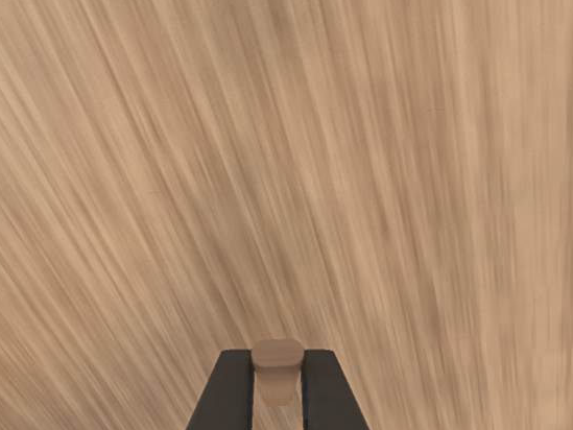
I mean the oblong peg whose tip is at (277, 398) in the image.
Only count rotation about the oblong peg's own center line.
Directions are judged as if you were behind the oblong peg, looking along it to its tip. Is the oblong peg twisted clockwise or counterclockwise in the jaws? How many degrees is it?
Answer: Counterclockwise, 3°
